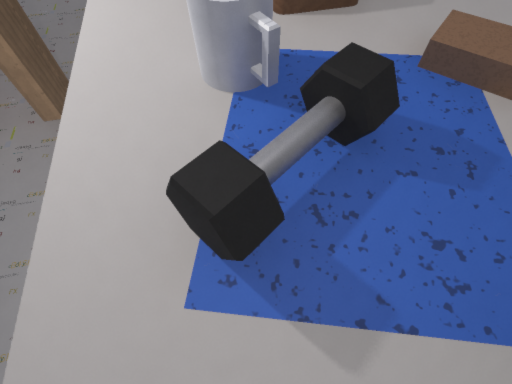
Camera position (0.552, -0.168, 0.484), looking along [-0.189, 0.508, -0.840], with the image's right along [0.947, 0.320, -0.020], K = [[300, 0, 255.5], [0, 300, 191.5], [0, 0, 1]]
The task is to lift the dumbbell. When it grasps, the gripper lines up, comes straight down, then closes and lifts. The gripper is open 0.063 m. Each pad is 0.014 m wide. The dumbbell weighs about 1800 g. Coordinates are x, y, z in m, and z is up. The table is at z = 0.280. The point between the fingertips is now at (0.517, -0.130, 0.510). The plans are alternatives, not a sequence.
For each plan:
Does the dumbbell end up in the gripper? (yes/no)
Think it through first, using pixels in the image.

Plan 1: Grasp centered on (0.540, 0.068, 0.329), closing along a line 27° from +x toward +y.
Open fingertips: (298, 67) and (371, 59)
Their height above the table: 0.049 m
Way in: clear.
The fingers overlap it by 0.016 m from their tips.
They meet a corner or a slope.
That's too steep for friction to hold.
Answer: no

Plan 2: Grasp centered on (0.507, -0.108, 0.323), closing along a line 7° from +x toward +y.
Open fingertips: (169, 230) and (274, 250)
Their height above the table: 0.043 m
Way in: clear.
The fingers overlap it by 0.022 m from their tips.
They meet a corner or a slope.
That's too steep for friction to hold.
Answer: no
